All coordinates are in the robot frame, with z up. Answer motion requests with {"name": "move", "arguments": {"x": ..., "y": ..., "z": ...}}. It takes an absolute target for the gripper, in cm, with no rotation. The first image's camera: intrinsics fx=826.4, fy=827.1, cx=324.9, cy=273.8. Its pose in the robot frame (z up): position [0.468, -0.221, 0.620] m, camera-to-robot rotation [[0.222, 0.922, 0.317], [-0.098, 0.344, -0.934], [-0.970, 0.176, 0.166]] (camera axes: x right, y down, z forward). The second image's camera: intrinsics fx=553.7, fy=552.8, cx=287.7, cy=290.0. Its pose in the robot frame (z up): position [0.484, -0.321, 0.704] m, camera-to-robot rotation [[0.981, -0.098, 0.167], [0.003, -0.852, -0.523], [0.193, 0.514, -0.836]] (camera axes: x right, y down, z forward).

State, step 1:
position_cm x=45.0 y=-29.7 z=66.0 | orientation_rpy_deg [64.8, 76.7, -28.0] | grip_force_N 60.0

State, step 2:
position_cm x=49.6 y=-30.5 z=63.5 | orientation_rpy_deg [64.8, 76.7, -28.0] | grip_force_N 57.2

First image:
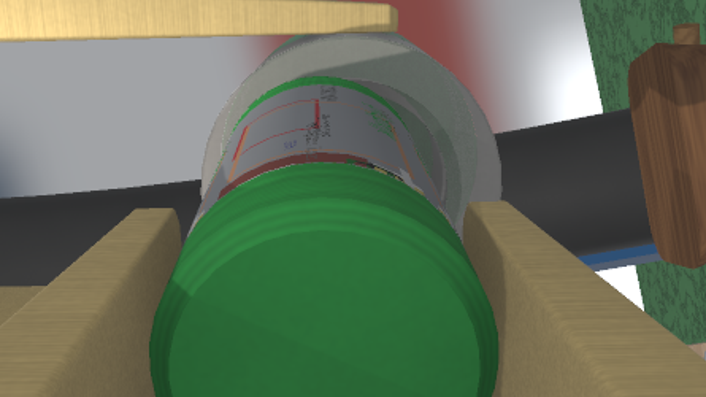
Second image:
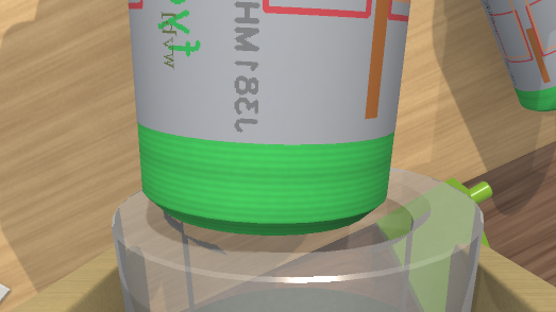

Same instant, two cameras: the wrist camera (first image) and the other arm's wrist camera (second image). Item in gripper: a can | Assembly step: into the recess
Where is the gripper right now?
x=49.6 y=-30.5 z=63.5

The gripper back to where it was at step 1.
{"name": "move", "arguments": {"x": 45.0, "y": -29.7, "z": 66.0}}

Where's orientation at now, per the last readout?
[64.8, 76.7, -28.0]
